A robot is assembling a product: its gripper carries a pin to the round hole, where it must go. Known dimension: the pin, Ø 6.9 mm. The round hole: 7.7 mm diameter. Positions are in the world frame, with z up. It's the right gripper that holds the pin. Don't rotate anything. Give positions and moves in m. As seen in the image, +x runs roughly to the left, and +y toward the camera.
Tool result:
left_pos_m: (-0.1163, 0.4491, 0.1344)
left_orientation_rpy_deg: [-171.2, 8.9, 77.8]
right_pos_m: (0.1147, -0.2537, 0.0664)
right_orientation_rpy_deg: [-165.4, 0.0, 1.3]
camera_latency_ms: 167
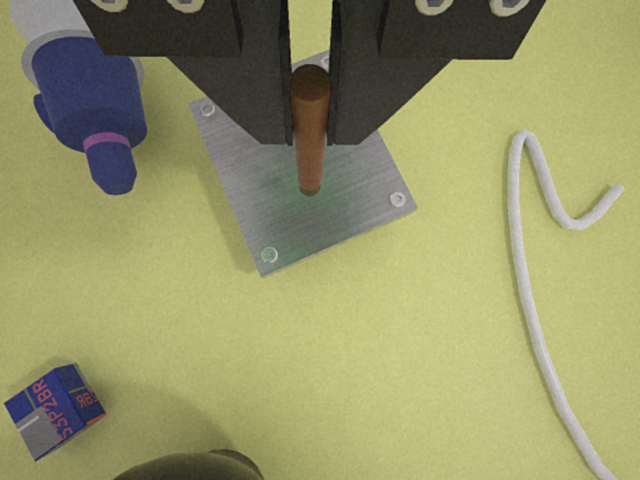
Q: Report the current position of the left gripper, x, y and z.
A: (-0.1163, 0.4491, 0.1344)
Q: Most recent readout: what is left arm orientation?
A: [-171.2, 8.9, 77.8]
